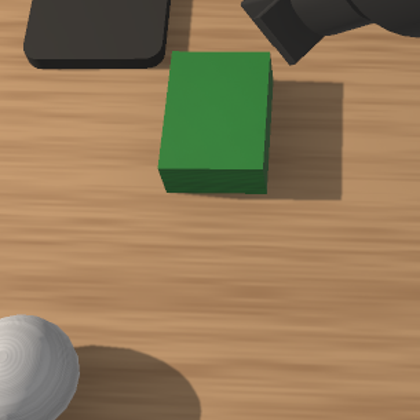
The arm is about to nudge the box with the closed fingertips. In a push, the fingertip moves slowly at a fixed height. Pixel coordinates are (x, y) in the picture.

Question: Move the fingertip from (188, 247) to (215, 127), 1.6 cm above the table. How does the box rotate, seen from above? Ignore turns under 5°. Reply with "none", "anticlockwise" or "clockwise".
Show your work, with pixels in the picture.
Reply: In the picture, it goes mostly up.
The center of mass is at (218, 121).
The push's line passes through the center of mass.
Pushing up, through the center of mass, slides it with almost no turn.
Answer: none
